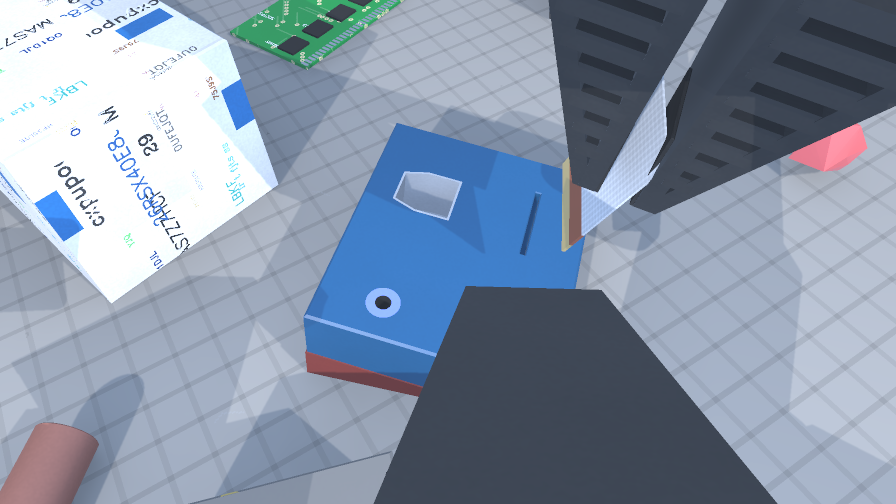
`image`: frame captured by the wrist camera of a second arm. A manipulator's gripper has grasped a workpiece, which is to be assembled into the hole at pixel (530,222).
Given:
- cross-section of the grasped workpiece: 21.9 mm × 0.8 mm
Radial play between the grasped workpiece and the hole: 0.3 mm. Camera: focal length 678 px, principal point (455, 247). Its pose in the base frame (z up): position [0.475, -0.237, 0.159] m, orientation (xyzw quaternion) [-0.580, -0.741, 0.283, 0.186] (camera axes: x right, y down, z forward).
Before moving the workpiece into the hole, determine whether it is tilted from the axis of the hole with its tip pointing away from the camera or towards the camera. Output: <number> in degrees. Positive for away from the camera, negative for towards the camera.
13
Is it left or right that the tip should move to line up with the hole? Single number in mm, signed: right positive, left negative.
-6.3
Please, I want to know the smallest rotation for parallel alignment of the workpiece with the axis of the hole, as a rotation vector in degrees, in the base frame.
[12, -13, 2]
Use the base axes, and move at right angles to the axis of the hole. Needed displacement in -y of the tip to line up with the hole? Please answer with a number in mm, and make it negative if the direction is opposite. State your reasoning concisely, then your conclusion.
Move right ≈ -6.3 mm, along [0.08, 0.98, -0.18]
Move away from the camera ≈ 14.4 mm, along [-1.00, 0.08, -0.01]
y: -6.3 × 0.98 + 14.4 × 0.08 = -5.0 mm
Answer: 5.0
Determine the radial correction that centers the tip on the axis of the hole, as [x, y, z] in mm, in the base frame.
[-14.9, -5.1, 0.9]
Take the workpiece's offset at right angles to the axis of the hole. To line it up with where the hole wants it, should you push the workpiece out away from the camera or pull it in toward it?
Push out
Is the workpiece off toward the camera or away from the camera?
toward the camera
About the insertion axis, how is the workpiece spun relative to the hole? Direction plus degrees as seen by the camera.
CCW 14°
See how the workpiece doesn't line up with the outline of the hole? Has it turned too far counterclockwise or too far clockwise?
counterclockwise
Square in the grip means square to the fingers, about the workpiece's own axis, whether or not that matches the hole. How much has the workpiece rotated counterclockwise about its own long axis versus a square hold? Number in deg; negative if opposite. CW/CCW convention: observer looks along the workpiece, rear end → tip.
18
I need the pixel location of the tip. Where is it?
(563, 206)
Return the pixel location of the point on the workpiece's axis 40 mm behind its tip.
(656, 117)
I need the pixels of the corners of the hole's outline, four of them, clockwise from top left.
(535, 192), (540, 193), (525, 254), (519, 253)
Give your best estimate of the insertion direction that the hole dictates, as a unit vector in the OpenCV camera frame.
[-0.12, 0.60, 0.79]
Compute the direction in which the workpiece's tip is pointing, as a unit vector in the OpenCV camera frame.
[-0.26, 0.33, 0.91]
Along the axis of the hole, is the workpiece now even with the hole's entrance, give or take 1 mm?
No
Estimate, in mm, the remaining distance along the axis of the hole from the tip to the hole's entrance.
25.4 mm
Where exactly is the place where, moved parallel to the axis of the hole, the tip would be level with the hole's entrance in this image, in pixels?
(539, 269)
